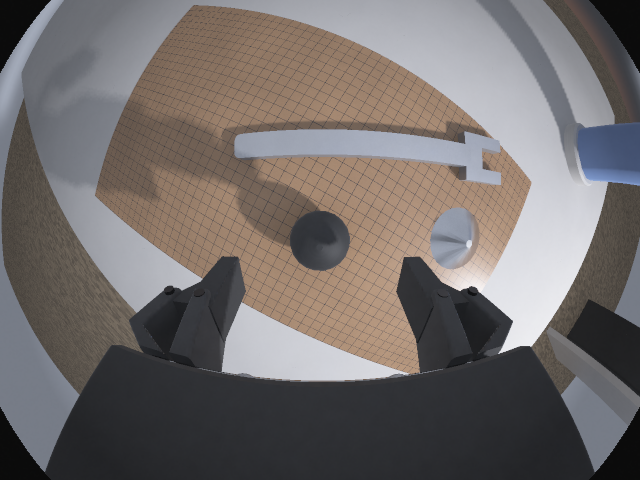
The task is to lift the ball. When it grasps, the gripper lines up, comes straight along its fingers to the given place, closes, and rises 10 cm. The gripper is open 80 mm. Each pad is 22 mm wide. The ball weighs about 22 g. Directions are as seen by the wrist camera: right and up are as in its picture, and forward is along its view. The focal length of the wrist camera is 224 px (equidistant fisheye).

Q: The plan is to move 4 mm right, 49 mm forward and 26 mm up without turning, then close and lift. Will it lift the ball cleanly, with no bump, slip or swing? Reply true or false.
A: true

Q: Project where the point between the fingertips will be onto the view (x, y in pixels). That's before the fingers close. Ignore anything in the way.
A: [325, 228]
